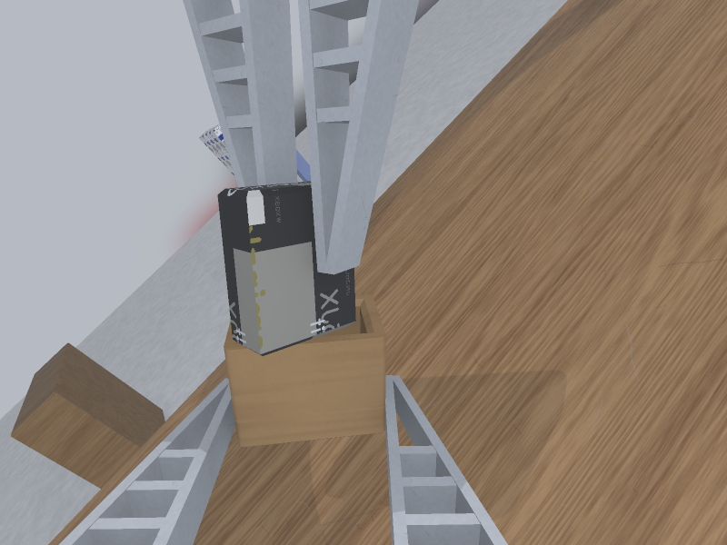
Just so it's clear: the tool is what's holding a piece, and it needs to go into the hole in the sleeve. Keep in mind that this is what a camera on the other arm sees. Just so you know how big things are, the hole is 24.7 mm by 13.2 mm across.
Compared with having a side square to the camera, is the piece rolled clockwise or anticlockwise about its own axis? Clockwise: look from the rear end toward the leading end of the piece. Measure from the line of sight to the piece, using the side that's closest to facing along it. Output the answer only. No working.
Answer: Anticlockwise

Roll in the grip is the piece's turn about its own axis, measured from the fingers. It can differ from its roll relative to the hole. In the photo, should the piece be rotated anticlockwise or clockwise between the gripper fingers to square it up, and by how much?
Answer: It should be rotated 11° anticlockwise between the fingers.

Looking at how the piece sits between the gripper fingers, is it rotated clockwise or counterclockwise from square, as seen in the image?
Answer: Clockwise

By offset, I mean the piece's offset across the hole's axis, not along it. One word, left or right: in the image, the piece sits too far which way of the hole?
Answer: left

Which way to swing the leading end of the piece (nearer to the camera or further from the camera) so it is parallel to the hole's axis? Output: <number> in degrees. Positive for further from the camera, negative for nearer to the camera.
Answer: +8

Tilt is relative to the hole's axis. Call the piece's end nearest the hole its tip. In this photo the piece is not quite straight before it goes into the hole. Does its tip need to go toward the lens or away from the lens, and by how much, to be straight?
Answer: Away from the lens, 8°

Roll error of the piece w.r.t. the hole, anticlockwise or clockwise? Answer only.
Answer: Anticlockwise

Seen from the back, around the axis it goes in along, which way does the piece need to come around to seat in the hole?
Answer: Clockwise

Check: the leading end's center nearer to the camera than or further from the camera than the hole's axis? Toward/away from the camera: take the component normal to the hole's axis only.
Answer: Nearer

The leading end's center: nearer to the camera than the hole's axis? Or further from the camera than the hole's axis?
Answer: Nearer
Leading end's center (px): x=297, y=334
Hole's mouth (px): x=305, y=319
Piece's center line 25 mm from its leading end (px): x=287, y=192
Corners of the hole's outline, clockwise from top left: x=248, y=309, x=359, y=301, x=367, y=330, x=242, y=340
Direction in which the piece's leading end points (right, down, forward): [0.03, 0.97, 0.25]
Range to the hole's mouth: 10.4 cm
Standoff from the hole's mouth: 4.9 mm
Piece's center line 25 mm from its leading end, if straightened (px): x=285, y=196
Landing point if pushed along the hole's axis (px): x=299, y=358
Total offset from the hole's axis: 15.0 mm
